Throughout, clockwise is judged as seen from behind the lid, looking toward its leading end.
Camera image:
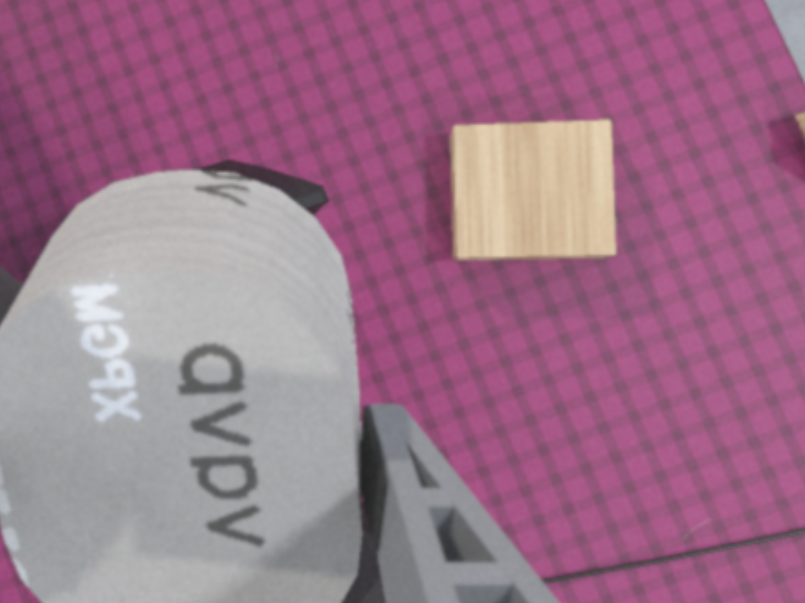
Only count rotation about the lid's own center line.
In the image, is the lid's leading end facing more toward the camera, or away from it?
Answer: Away

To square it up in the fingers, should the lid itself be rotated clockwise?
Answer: Yes
